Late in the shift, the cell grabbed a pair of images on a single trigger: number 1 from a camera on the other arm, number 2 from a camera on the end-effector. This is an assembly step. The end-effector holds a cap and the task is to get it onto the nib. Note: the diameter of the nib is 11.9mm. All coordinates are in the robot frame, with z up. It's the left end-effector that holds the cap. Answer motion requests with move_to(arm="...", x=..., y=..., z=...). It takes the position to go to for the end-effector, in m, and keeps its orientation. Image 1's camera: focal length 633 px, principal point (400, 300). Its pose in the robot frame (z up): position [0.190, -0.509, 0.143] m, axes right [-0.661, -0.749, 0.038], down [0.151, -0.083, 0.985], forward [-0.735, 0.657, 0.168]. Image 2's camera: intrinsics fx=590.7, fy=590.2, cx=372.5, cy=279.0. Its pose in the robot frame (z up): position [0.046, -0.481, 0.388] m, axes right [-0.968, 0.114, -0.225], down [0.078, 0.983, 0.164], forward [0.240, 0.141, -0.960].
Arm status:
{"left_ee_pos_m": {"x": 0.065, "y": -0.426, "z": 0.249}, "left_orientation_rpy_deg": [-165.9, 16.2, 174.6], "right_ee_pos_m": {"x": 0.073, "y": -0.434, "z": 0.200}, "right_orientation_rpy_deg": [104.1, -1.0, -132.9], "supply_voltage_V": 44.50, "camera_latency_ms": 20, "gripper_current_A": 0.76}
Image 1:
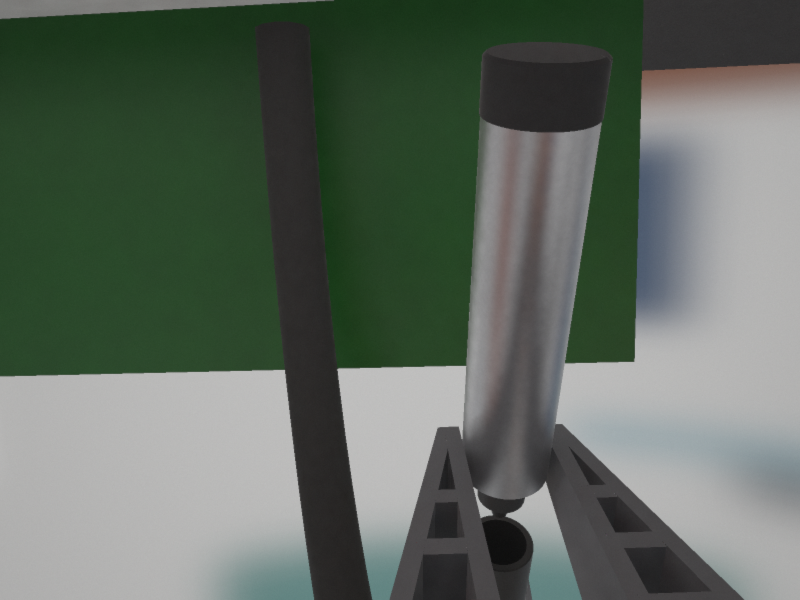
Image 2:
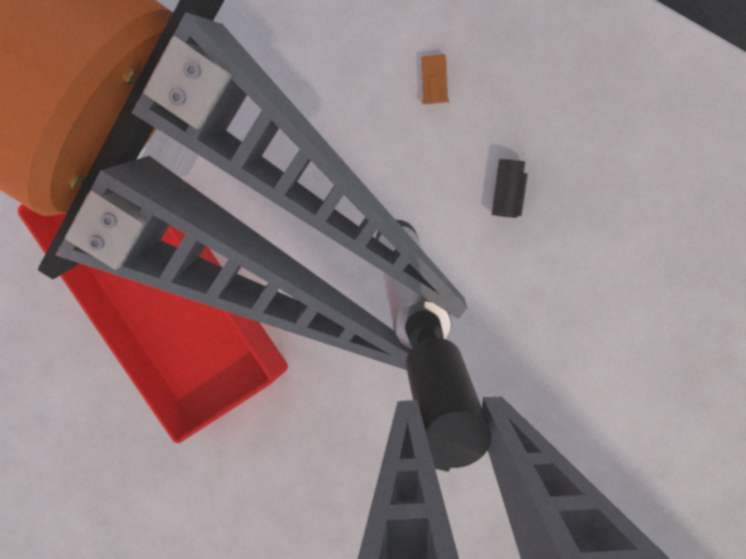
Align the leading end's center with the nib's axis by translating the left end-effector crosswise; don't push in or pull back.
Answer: move_to(arm="left", x=0.065, y=-0.425, z=0.249)
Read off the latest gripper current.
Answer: 0.76 A
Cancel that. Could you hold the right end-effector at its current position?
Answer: move_to(arm="right", x=0.073, y=-0.434, z=0.200)
